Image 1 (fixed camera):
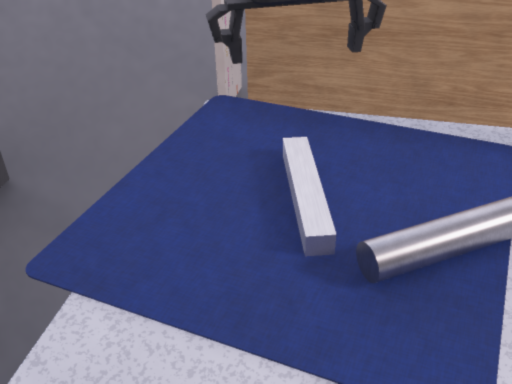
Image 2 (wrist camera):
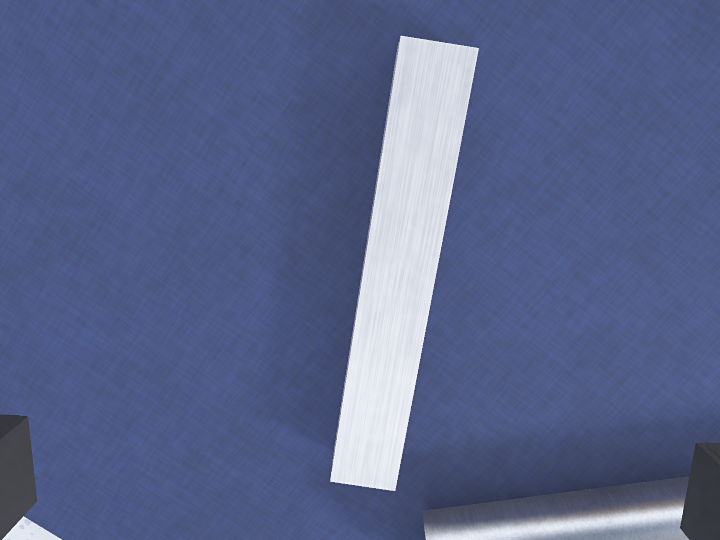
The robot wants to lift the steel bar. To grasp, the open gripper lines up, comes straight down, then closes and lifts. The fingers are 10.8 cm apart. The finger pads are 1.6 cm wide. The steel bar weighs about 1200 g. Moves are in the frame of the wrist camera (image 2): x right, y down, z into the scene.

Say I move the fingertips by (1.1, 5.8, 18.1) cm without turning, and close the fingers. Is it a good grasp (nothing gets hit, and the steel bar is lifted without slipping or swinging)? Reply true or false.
false

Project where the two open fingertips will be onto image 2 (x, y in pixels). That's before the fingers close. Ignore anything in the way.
(271, 454) and (494, 463)

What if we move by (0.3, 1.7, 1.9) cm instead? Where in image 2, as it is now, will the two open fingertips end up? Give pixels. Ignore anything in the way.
(105, 511) and (646, 534)

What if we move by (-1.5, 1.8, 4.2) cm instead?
(72, 474) and (524, 492)
